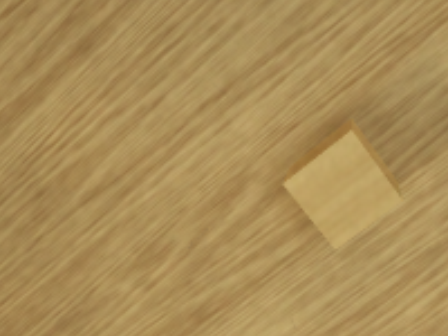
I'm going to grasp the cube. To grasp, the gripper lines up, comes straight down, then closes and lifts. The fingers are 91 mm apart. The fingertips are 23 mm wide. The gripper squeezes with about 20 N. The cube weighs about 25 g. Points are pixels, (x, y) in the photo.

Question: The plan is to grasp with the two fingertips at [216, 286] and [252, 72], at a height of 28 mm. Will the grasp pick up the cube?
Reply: No.
